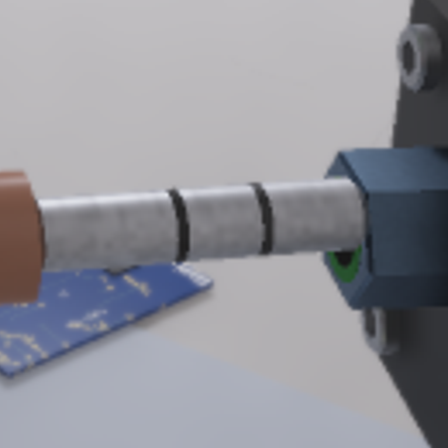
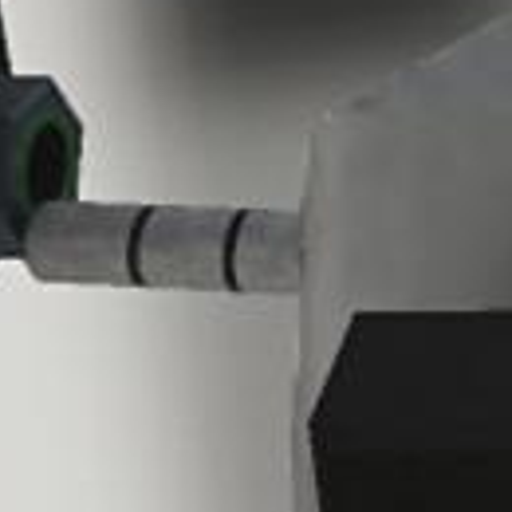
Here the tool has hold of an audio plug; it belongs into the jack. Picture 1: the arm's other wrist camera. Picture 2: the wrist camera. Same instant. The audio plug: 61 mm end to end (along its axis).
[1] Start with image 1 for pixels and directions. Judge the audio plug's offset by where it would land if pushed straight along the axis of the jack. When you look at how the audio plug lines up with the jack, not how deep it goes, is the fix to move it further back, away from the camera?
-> Yes
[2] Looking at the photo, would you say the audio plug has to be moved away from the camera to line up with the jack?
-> Yes
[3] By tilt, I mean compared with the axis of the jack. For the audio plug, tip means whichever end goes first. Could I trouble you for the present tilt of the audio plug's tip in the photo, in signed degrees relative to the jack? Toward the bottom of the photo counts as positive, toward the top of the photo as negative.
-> -2°
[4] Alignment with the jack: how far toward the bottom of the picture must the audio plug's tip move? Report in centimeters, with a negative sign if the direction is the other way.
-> 0.14
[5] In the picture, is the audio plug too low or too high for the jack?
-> It's too high in the picture.
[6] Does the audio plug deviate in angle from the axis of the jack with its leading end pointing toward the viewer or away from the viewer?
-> away
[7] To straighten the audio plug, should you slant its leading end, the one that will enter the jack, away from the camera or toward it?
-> toward
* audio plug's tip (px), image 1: (359, 212)
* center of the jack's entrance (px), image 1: (341, 229)
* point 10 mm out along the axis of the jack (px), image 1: (234, 232)
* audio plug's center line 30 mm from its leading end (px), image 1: (26, 236)
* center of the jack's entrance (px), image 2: (47, 166)
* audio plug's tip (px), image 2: (36, 240)
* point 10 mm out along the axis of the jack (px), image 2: (171, 167)
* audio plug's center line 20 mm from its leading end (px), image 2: (283, 252)
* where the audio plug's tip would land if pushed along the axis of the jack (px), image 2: (32, 240)
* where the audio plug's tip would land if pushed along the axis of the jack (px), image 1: (362, 212)
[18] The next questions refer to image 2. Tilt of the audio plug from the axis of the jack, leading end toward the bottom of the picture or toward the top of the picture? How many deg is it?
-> up, 2°
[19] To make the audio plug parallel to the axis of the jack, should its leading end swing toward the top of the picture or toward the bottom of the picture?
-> down
